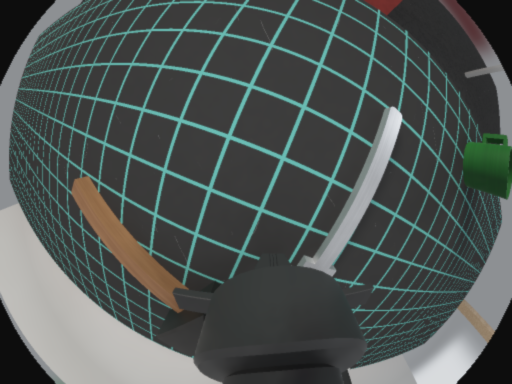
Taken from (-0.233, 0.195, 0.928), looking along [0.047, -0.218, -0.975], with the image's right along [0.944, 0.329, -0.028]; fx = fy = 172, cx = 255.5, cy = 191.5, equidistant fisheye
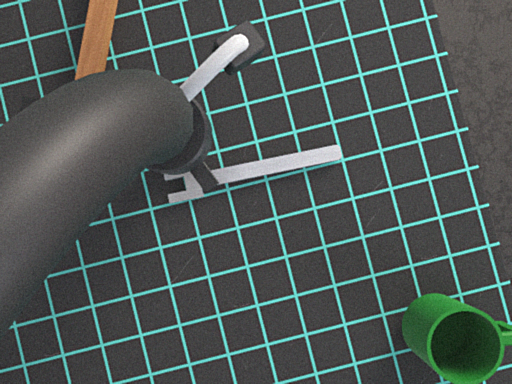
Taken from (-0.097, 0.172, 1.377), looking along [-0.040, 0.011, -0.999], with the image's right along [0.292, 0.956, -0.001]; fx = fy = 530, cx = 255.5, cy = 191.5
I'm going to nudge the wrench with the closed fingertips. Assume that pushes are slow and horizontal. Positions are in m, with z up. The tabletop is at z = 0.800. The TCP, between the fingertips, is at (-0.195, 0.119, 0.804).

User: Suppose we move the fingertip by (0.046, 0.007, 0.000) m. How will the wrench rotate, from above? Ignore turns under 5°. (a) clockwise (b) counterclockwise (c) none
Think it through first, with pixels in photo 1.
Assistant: The push goes from (272, 256) to (321, 262).
In photo 1, it goes mostly right.
The center of mass is at (350, 216).
The push's line passes below the center of mass.
Pushing right, below the center of mass, turns it counterclockwise.
Answer: b

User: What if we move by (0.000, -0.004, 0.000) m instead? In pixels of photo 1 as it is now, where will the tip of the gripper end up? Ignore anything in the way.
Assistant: (270, 260)

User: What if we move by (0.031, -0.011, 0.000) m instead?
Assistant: (299, 273)
